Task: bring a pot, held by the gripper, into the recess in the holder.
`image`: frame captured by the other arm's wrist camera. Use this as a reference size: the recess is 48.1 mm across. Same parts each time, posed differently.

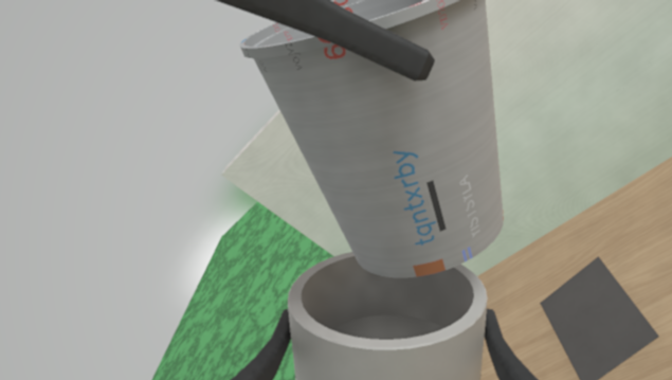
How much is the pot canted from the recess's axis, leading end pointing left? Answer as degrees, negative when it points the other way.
-15
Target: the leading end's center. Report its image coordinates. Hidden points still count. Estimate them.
(427, 231)
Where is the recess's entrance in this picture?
(387, 289)
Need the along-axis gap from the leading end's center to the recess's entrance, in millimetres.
16.8 mm

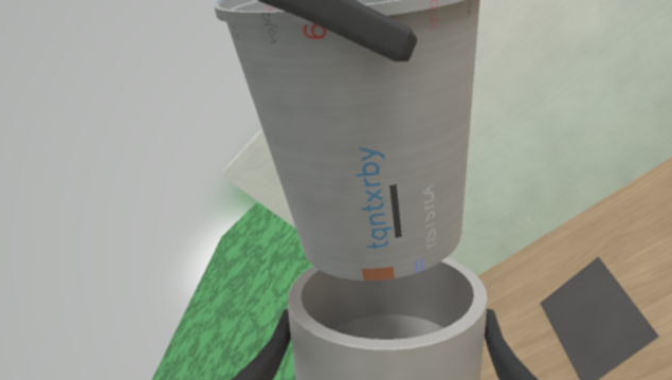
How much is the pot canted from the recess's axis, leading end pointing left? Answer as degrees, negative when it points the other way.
-5
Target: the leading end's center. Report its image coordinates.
(382, 235)
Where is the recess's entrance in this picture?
(387, 289)
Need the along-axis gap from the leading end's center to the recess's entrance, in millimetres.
18.1 mm

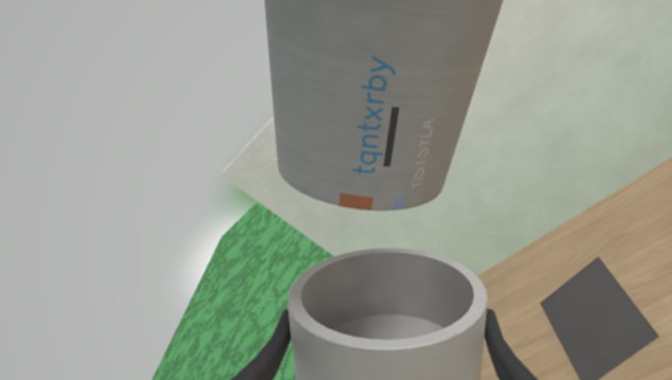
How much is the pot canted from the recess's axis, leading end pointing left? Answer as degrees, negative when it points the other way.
8
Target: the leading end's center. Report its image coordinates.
(362, 170)
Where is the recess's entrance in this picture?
(387, 289)
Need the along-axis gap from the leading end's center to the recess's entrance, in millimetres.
35.1 mm

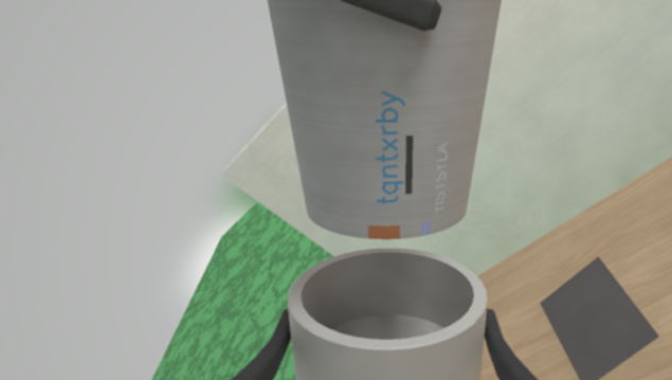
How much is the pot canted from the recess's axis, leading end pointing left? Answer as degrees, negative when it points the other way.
0
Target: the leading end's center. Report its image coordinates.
(387, 206)
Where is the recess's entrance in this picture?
(387, 289)
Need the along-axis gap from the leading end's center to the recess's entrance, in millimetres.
24.9 mm

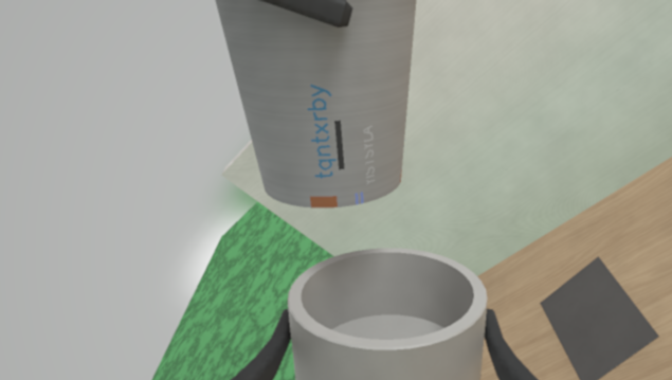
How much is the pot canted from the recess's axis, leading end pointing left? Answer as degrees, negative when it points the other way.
-1
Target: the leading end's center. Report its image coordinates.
(333, 180)
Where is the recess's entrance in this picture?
(387, 289)
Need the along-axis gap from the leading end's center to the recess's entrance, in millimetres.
23.5 mm

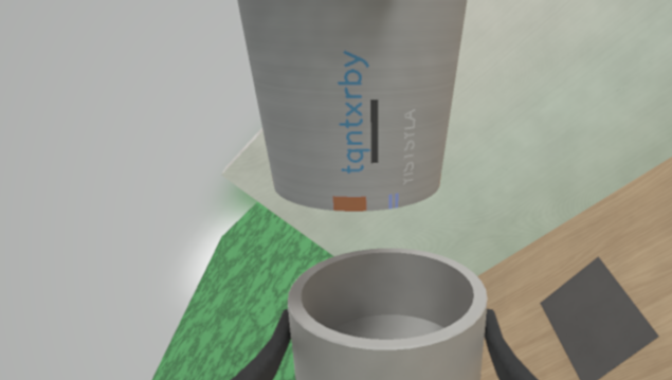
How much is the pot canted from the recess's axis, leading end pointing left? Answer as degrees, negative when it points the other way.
1
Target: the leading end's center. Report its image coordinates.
(357, 182)
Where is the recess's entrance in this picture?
(387, 289)
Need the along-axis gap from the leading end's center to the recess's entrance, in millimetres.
32.1 mm

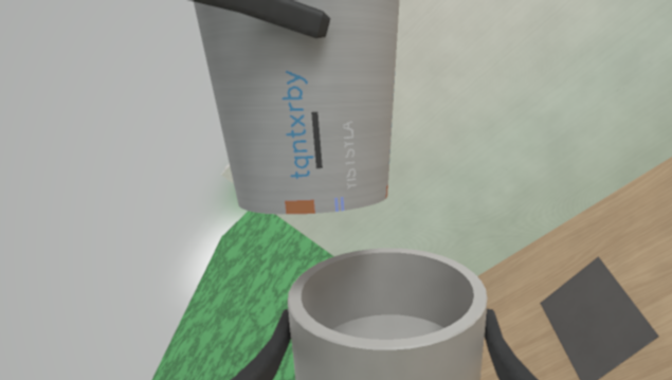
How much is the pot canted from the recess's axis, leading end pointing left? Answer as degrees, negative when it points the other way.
-1
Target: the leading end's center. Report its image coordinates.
(314, 198)
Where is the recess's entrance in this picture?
(387, 289)
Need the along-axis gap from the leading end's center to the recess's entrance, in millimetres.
22.7 mm

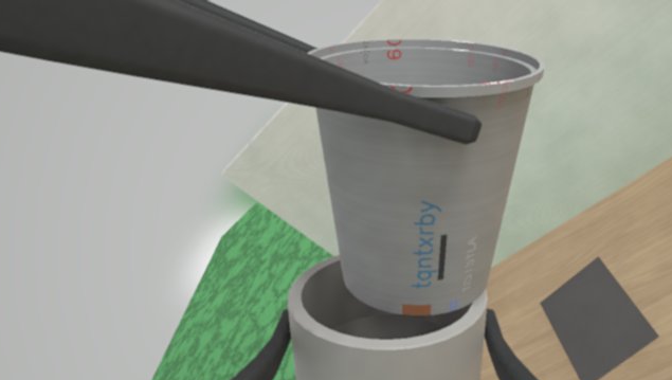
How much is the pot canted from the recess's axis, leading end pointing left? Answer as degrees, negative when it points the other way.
1
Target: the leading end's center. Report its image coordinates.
(415, 272)
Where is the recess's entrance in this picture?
(387, 289)
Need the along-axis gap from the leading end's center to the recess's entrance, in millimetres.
2.9 mm
